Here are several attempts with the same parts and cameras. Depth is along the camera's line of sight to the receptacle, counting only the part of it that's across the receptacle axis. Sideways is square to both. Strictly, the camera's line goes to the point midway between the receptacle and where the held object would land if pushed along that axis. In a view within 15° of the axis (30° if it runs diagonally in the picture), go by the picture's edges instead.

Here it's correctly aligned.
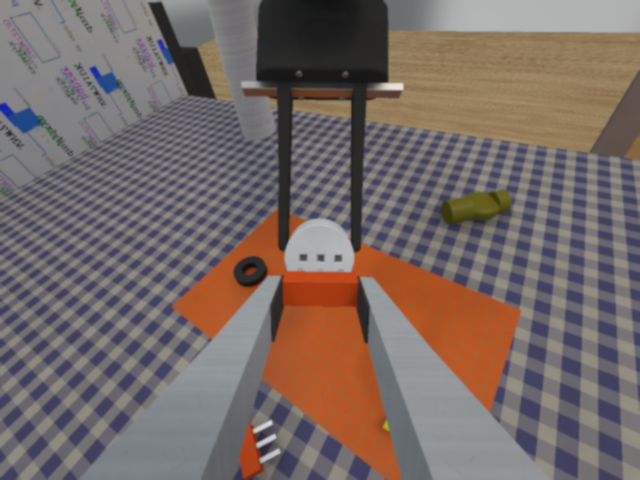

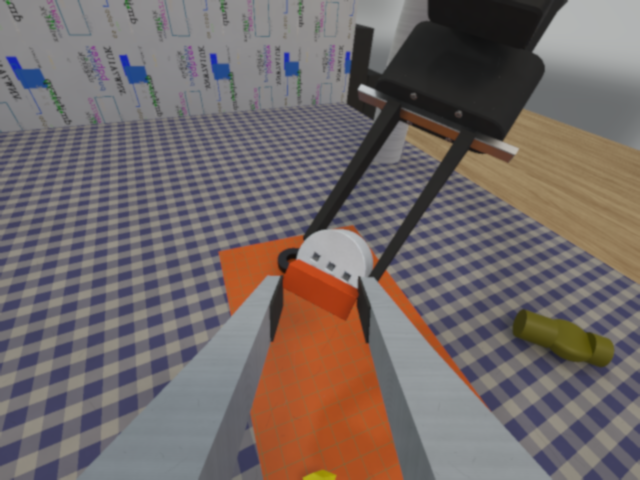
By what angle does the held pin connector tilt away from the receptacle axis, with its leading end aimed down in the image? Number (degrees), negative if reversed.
-6
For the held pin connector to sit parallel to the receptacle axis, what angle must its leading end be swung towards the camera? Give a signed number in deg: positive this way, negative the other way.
6
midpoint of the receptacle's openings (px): [330, 267]
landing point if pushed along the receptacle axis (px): [337, 273]

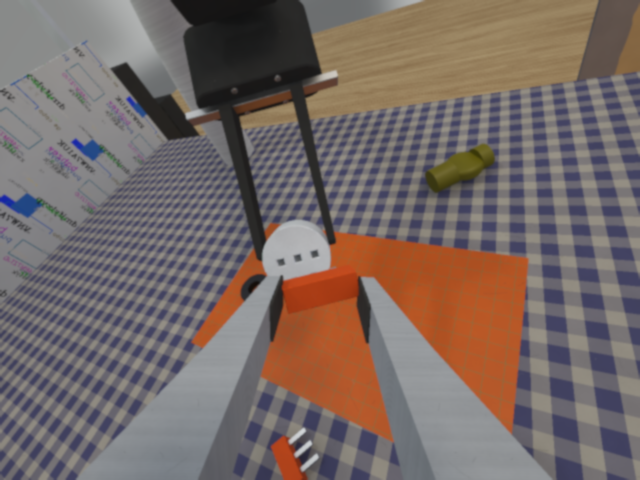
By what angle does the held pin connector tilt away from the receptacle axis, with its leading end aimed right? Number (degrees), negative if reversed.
-7
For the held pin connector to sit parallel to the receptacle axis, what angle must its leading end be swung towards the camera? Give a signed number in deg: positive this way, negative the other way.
6
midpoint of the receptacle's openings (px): [297, 258]
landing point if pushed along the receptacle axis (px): [314, 261]

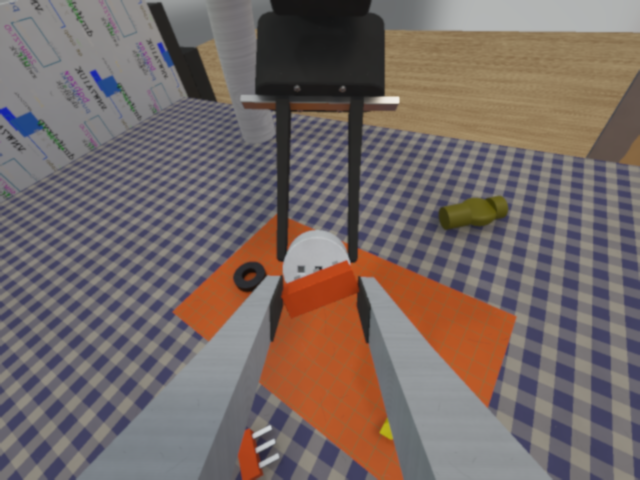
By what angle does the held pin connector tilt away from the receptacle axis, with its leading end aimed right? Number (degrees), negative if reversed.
-5
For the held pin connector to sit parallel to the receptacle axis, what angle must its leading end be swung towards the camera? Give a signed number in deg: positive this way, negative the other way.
0
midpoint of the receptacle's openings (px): [318, 270]
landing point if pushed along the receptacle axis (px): [317, 257]

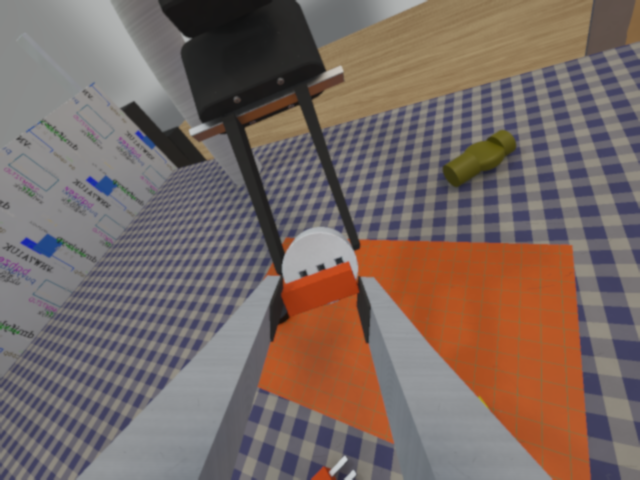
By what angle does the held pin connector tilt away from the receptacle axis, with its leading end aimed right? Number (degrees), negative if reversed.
0
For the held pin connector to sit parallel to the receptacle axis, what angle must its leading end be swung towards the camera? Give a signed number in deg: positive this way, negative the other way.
0
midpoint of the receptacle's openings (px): [321, 268]
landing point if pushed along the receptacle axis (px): [321, 269]

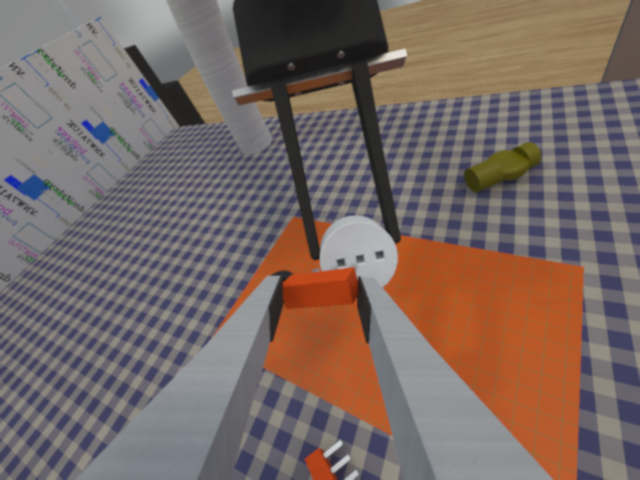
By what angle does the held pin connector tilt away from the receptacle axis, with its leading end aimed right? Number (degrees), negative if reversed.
21
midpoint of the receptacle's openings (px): [360, 259]
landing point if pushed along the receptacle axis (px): [334, 264]

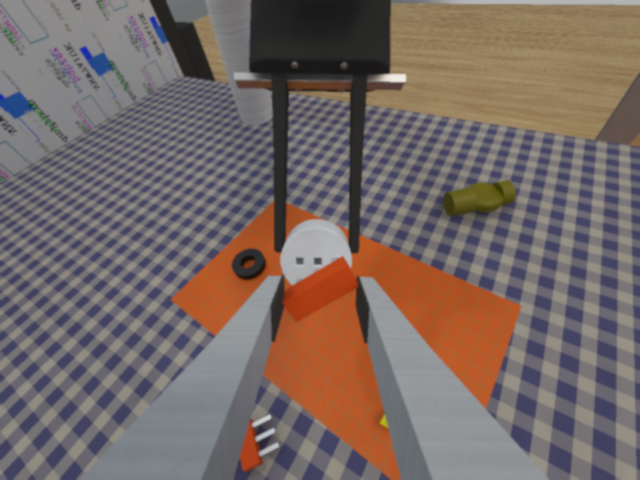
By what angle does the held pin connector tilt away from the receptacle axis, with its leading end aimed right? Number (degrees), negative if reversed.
-5
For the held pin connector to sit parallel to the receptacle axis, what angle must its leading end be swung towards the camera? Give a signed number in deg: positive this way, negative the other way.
3
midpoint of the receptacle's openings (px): [317, 262]
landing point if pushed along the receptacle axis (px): [317, 259]

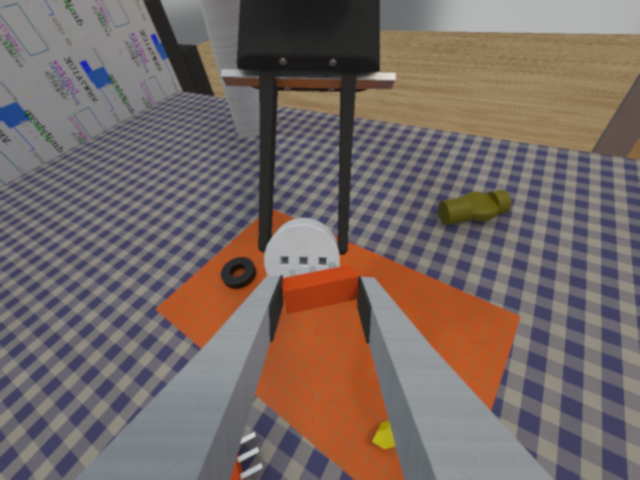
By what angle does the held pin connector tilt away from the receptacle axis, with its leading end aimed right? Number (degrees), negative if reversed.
-11
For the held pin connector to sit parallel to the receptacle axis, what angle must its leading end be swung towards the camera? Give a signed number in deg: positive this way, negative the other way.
-2
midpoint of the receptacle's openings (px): [303, 261]
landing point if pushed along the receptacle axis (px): [312, 263]
